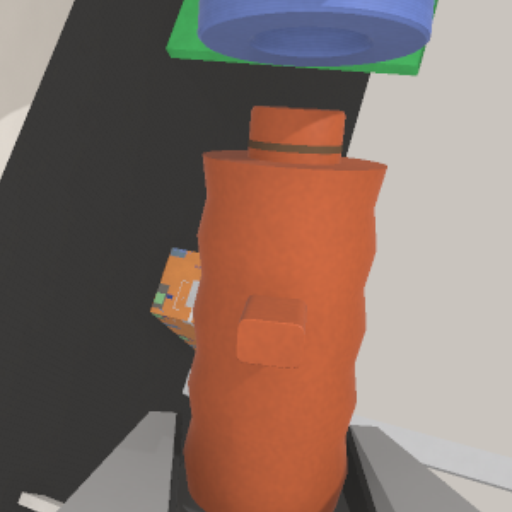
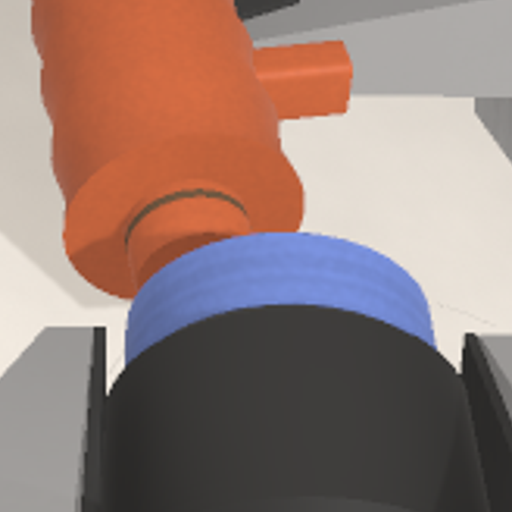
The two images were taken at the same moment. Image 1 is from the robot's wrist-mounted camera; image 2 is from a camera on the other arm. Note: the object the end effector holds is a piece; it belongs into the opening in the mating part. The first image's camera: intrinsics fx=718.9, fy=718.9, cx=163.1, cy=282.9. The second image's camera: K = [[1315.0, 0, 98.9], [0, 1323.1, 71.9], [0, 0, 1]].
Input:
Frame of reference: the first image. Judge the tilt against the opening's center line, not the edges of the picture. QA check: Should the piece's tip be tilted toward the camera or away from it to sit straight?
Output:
The tip should be tilted 10° away from the camera.
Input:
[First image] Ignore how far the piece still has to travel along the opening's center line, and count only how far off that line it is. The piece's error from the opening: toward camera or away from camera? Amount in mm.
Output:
Away from camera, 6.2 mm.
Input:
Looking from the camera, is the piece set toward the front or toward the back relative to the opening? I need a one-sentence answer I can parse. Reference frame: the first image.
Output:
It is set toward the back.
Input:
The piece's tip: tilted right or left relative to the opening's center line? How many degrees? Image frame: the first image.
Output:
right, 1°
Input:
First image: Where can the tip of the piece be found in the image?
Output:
(298, 108)
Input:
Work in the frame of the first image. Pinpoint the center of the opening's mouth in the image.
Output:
(310, 43)
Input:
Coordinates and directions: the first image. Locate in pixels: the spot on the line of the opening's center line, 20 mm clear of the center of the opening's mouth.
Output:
(296, 231)
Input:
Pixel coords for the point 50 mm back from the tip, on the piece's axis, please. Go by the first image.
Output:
(260, 491)
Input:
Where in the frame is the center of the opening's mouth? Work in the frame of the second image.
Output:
(276, 327)
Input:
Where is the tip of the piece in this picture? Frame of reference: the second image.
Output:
(197, 274)
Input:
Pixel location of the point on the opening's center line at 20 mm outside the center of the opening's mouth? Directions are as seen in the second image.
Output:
(262, 146)
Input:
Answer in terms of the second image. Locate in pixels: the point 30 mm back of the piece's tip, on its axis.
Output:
(140, 46)
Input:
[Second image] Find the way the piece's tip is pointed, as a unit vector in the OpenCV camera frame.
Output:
[0.14, 0.65, -0.75]
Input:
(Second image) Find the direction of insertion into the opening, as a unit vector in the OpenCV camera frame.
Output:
[-0.03, 0.68, -0.73]
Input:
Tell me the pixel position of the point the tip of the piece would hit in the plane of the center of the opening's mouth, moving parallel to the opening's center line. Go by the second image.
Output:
(199, 332)
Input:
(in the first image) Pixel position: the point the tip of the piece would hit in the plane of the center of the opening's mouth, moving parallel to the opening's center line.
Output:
(302, 56)
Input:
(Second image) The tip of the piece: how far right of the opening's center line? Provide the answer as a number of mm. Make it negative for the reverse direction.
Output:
-6.2
